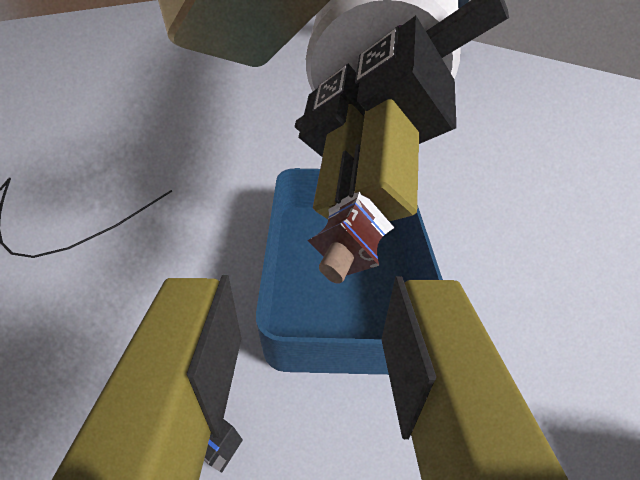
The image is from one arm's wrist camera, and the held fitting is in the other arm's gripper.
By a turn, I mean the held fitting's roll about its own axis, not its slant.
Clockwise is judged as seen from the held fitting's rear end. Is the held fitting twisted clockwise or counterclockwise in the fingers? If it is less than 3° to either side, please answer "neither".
Clockwise

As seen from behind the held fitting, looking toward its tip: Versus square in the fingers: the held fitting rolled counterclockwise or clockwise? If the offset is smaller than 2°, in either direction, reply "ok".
Clockwise
